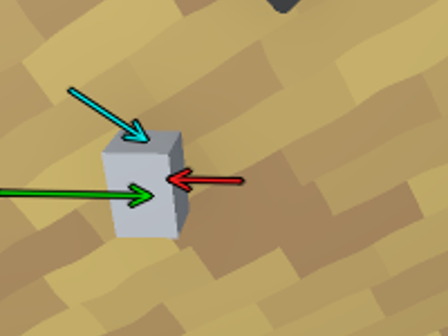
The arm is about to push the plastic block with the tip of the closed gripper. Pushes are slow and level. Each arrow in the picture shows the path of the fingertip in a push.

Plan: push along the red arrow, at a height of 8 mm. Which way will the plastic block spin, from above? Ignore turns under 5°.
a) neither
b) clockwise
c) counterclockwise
a
